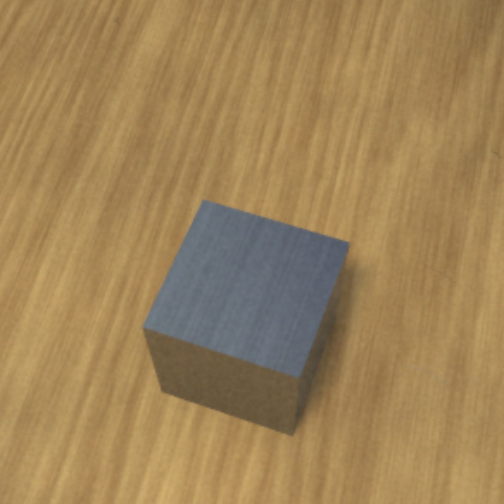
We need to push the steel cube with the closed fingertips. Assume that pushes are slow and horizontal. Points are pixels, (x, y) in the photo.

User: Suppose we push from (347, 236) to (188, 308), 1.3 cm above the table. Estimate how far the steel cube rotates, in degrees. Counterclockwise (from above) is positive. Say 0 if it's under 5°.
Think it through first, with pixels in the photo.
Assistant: In the photo, it goes mostly left.
The center of mass is at (249, 322). Projected to the push's height, it's at (249, 332).
The push's line passes above the center of mass.
Pushing left, above the center of mass, turns it counterclockwise.
Answer: 28
